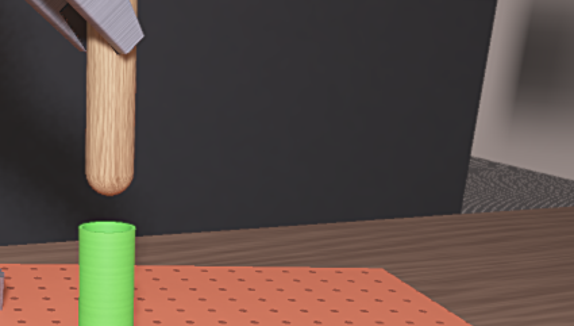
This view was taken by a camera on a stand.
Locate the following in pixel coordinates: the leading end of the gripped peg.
(109, 194)

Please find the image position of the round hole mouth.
(107, 227)

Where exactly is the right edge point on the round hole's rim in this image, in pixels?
(131, 227)

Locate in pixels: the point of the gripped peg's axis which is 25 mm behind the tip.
(110, 139)

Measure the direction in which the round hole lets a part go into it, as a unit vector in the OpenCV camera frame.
[0.00, 0.98, 0.20]

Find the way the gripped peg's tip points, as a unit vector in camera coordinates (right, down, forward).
[0.00, 0.98, 0.20]

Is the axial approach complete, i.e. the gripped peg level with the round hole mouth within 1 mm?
No

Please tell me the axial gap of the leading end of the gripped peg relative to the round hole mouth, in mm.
16.2

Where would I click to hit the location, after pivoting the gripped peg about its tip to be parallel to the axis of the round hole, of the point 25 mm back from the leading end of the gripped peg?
(110, 139)

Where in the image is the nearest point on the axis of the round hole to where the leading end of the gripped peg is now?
(107, 192)

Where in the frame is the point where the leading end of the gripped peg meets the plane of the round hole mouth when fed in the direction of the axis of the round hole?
(108, 229)

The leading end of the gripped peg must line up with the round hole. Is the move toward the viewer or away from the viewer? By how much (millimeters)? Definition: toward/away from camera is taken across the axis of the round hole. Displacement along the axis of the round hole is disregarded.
Can't tell exactly from this view: probably between 1.0 mm toward and 12.0 mm away. A closer look or another angle would help.
